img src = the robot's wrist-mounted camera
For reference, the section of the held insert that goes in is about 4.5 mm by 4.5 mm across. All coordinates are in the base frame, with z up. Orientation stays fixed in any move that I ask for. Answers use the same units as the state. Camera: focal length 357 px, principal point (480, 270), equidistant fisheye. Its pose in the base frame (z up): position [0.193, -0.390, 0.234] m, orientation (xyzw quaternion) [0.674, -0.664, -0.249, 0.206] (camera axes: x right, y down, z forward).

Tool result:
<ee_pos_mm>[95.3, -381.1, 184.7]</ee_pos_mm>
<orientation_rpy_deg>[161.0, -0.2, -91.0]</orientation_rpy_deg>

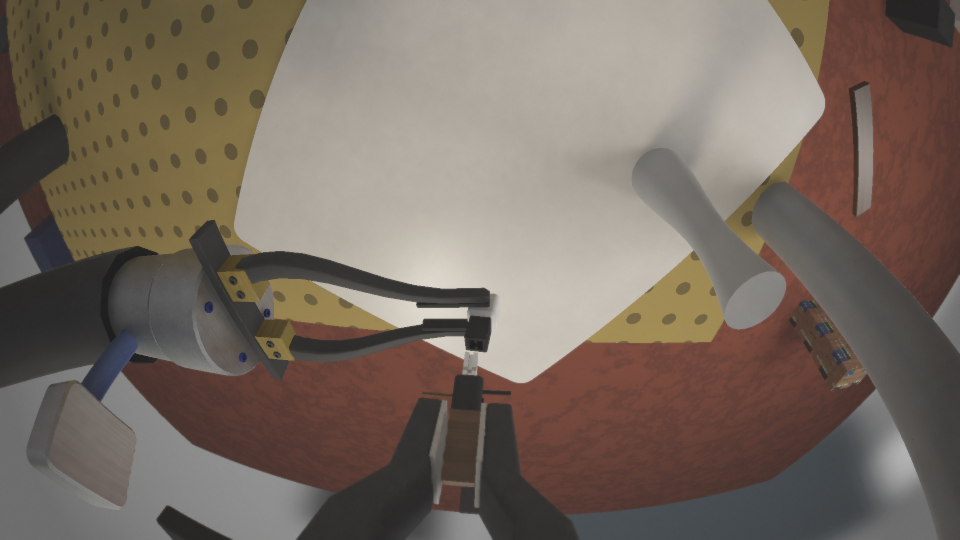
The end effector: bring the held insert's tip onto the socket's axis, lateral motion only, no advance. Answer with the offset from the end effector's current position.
[-2.5, -0.1, 0.0]
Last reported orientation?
[161.0, -0.2, -91.0]
